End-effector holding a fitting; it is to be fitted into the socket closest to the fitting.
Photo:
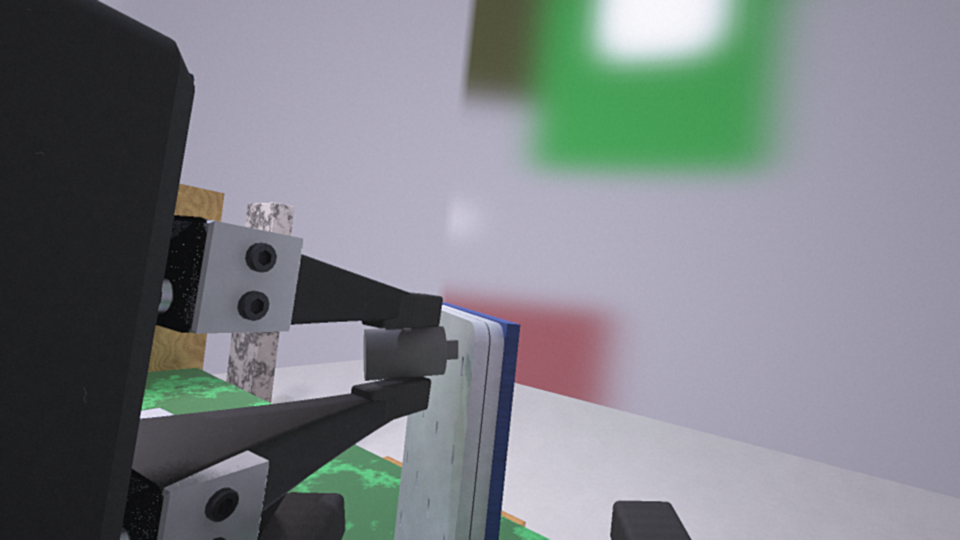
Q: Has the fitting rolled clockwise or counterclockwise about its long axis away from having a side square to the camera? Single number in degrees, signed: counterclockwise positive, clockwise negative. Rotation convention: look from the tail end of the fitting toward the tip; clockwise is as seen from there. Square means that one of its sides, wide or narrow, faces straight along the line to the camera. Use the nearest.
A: -11
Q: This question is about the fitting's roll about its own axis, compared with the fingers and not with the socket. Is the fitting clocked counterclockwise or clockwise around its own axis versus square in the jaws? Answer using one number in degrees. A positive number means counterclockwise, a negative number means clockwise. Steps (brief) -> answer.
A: Across its tip, its midline runs from [457, 358] to [457, 339]
Square in the fingers, that would run from [457, 358] to [457, 339]
So it's rolled about 0°
=> 0
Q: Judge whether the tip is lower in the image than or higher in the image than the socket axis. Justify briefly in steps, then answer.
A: Tip at [457, 349], socket at [462, 366]
Gap along the axis ≈ 2.3 mm
Pushed straight in, it lands at [463, 349]
Its miss has a component of 17.0 px toward the top of the picture
Scale that way ≈ 2.91 px/mm
Offset = 17.0 / 2.91 = 5.8 mm
=> Higher
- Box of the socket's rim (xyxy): [460, 355, 464, 377]
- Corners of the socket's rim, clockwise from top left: [462, 355], [464, 357], [462, 377], [460, 375]
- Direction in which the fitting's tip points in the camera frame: [0.94, 0.00, 0.33]
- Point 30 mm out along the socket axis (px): [374, 363]
